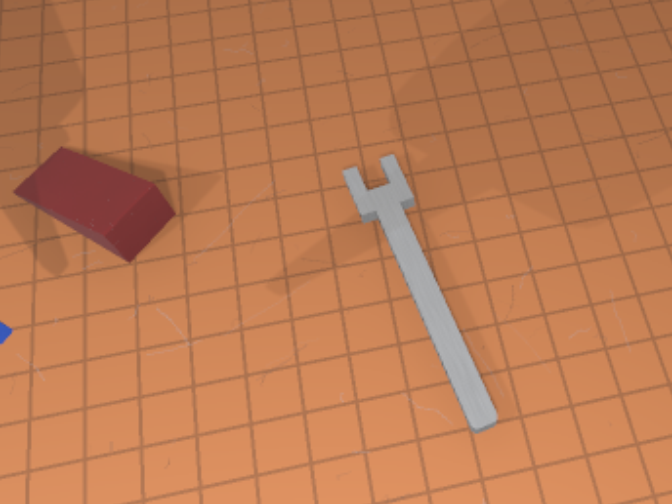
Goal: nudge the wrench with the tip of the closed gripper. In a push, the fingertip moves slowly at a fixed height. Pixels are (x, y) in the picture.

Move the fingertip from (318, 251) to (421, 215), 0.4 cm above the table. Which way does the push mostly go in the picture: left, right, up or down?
right

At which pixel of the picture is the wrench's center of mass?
(417, 274)

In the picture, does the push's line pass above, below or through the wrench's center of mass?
Above it

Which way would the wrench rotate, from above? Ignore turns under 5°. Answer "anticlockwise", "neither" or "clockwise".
clockwise
